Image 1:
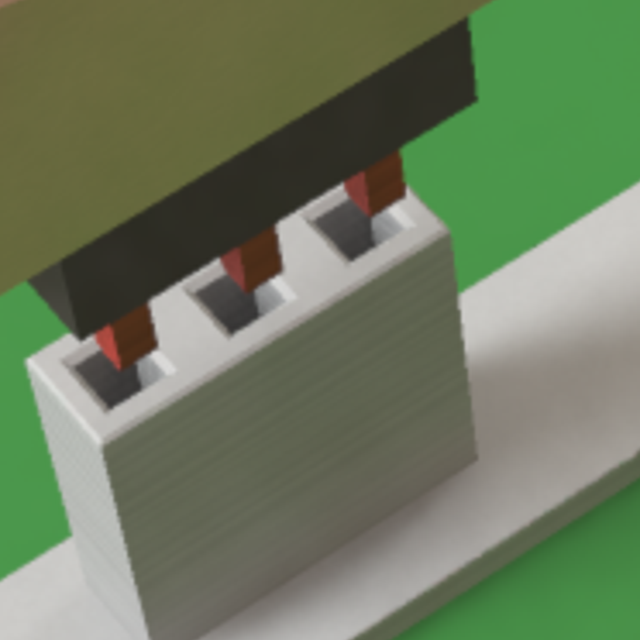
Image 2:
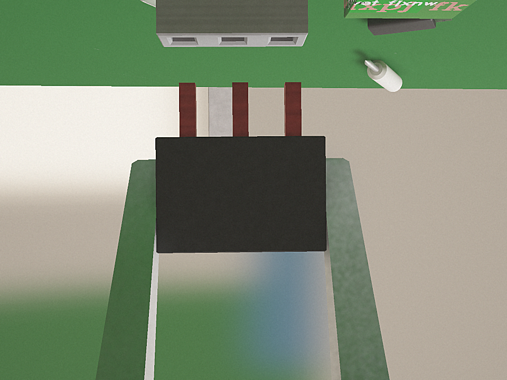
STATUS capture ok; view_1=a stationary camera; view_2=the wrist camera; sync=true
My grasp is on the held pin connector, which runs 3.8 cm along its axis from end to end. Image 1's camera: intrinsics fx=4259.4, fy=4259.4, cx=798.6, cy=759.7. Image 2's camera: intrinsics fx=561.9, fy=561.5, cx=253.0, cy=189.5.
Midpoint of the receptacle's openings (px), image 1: (239, 292)
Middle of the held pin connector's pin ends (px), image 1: (253, 268)
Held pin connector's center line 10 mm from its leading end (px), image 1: (238, 190)
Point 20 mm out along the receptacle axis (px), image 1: (210, 139)
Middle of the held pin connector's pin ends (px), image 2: (240, 83)
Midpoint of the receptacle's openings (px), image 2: (232, 41)
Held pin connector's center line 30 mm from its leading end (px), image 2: (241, 214)
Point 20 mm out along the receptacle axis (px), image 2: (233, 124)
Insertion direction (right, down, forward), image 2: [-0.01, -1.00, 0.00]
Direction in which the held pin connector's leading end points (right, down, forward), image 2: [-0.01, -1.00, 0.00]
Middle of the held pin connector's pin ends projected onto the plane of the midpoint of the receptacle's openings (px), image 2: (239, 33)
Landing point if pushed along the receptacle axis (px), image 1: (268, 353)
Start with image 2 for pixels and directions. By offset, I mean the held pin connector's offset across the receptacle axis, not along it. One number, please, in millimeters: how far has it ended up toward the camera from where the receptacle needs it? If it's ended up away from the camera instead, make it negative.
+6.7 mm
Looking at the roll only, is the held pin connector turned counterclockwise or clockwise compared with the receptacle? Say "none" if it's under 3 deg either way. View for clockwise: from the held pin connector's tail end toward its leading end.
none
